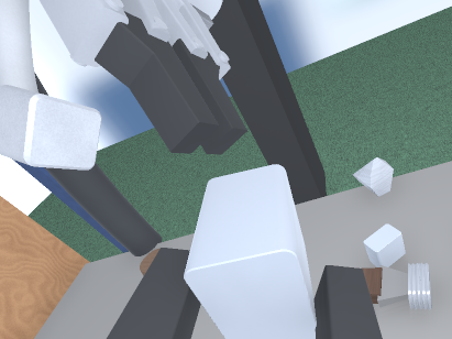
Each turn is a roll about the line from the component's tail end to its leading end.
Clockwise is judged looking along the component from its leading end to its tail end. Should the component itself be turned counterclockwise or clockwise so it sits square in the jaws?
counterclockwise
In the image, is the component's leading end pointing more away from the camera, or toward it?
away
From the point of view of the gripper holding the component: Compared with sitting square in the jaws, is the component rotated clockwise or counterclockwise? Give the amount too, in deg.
counterclockwise, 20 degrees
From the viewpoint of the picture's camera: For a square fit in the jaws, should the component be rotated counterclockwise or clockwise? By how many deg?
clockwise, 20 degrees
